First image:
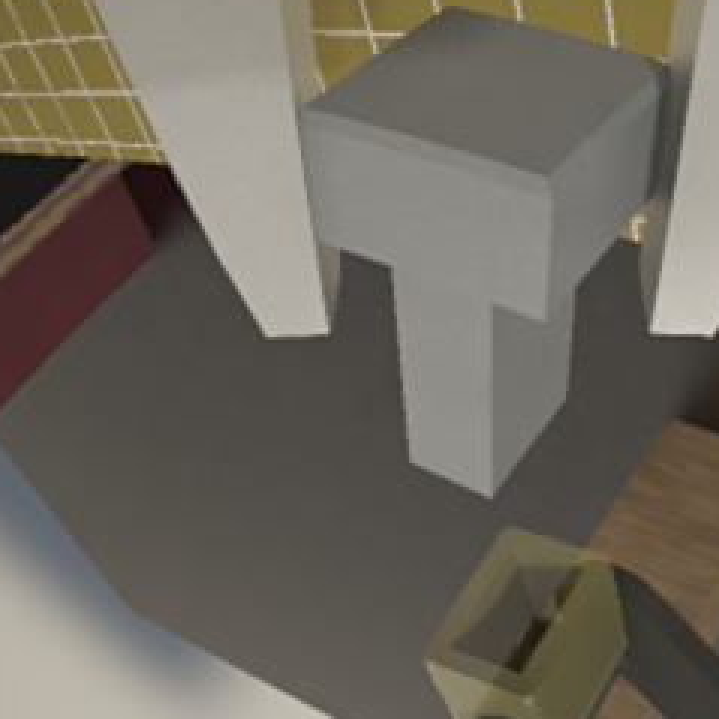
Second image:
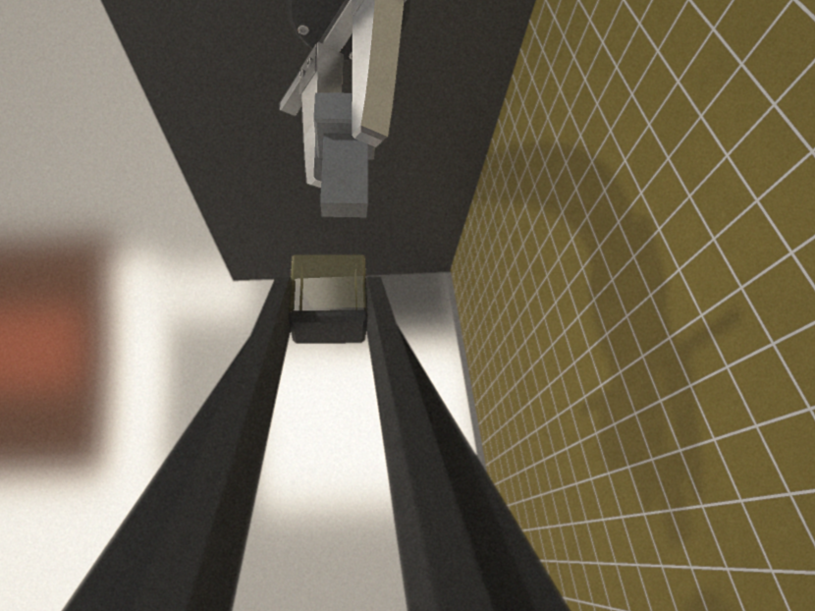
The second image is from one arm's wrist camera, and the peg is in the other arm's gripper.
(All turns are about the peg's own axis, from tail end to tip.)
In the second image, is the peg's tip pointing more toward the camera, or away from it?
Toward
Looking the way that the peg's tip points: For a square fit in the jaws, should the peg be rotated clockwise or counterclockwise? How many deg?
30° counterclockwise
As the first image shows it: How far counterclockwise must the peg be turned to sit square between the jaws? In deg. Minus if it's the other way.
30
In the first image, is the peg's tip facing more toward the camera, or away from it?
Away
